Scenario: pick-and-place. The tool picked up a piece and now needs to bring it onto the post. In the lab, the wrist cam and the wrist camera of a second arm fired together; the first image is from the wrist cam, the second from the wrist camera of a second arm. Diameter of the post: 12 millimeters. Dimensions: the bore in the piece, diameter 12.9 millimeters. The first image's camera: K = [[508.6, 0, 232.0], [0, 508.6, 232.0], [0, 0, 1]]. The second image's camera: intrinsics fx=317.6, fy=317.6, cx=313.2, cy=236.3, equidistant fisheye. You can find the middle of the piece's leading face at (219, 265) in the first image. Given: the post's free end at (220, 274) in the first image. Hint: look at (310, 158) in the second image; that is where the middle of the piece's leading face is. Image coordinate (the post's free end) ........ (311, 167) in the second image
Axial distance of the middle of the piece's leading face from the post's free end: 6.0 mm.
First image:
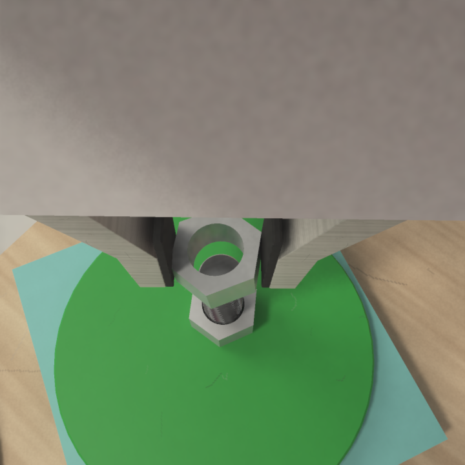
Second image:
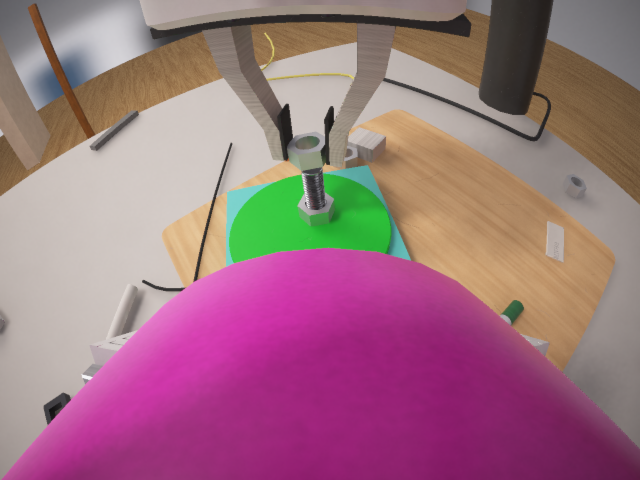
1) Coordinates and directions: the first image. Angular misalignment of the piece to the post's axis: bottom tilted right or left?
Right
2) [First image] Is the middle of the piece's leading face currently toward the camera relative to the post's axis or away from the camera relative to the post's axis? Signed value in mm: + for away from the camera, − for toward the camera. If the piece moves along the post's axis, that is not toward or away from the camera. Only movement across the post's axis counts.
0.3
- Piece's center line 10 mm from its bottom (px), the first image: (215, 249)
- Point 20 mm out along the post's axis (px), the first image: (218, 244)
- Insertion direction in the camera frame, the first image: [0.01, 0.41, 0.91]
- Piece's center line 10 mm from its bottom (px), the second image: (307, 142)
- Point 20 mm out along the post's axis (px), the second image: (307, 136)
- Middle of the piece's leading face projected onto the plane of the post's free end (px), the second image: (311, 167)
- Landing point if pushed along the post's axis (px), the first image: (220, 273)
